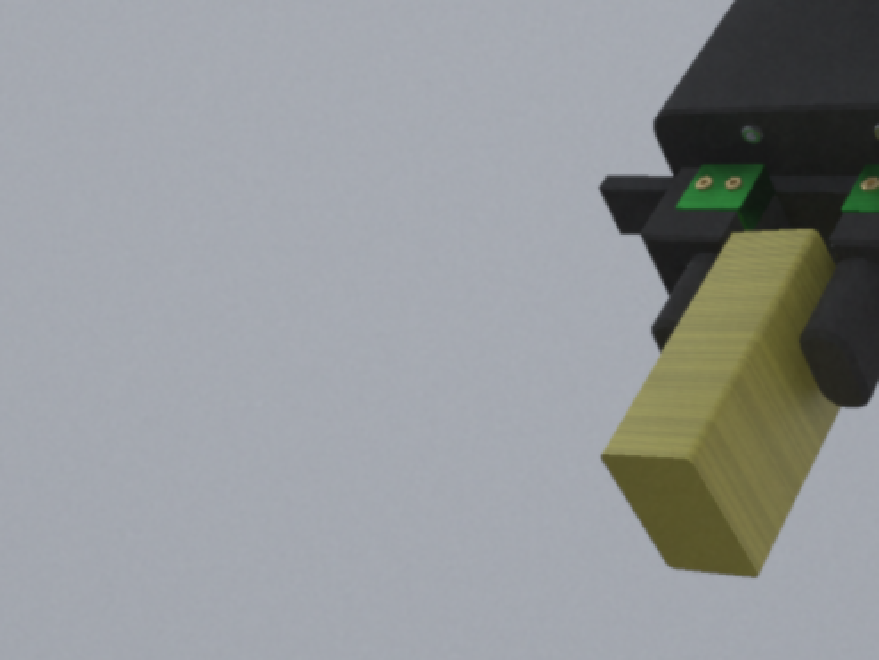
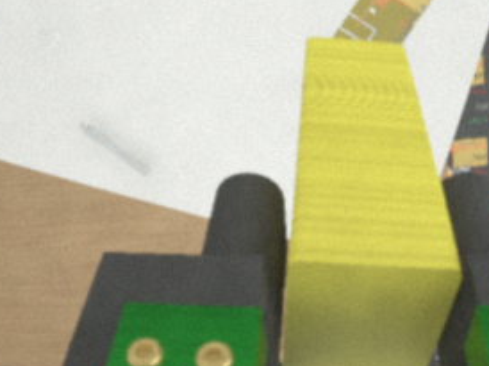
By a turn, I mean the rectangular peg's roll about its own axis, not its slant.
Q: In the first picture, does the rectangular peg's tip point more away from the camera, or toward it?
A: Toward
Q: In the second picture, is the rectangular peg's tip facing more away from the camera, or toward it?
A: Away
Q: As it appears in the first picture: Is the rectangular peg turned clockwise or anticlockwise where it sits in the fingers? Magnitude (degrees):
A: 5° anticlockwise
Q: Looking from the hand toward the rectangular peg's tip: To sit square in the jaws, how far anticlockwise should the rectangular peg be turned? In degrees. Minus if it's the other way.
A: 5
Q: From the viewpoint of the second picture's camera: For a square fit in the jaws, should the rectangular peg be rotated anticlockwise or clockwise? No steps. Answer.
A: Anticlockwise
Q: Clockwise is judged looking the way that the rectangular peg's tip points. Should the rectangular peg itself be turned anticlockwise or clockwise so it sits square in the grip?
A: Anticlockwise
